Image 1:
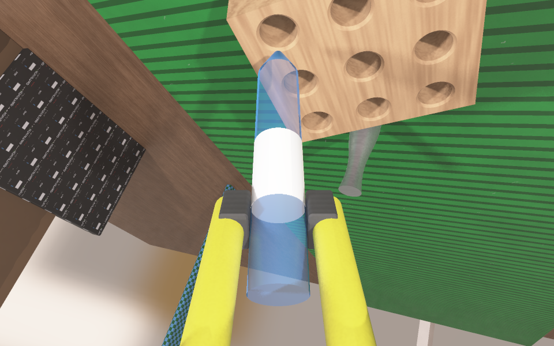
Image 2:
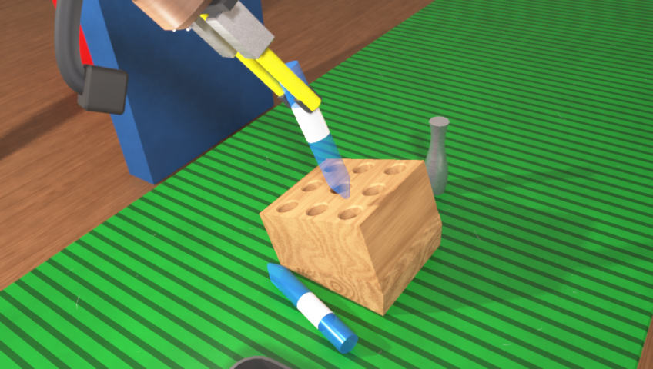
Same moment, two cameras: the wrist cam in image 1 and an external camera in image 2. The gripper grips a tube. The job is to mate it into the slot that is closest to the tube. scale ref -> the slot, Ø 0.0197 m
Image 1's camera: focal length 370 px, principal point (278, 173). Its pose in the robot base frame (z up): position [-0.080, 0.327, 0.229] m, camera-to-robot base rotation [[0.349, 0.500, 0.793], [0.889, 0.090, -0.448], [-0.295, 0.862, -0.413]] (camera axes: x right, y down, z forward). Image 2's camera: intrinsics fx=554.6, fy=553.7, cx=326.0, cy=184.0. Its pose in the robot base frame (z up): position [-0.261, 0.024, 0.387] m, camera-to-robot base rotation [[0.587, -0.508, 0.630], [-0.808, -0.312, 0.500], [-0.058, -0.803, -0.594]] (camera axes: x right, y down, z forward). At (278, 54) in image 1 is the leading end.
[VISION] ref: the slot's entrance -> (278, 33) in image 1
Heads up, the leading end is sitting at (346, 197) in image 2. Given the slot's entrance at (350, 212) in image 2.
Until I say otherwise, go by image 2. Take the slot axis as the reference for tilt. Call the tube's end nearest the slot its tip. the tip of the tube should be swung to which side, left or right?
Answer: left
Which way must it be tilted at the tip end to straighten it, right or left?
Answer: left
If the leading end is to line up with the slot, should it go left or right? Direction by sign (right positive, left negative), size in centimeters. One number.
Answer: -0.14
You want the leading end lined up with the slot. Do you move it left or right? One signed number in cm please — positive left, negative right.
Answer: 0.14
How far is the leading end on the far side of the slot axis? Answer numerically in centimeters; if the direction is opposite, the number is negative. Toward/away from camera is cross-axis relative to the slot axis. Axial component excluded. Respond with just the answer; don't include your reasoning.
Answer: 0.06
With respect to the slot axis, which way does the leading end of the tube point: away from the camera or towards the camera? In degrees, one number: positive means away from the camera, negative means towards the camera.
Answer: 2.3
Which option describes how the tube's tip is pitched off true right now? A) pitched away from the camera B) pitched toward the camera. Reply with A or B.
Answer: A
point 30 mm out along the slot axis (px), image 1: (278, 74)
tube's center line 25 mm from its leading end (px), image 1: (278, 87)
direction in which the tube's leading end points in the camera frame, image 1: [0.00, -0.79, 0.61]
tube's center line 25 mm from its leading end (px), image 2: (335, 172)
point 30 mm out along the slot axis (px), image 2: (339, 181)
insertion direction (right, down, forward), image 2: [0.31, 0.86, 0.41]
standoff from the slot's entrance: 1.41 cm
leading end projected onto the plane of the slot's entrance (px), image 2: (351, 211)
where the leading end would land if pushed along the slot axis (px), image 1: (278, 36)
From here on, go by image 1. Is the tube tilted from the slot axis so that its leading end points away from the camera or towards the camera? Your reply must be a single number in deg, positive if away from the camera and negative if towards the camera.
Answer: 5.7
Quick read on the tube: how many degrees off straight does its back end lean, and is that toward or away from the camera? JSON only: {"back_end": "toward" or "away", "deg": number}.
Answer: {"back_end": "toward", "deg": 5.7}
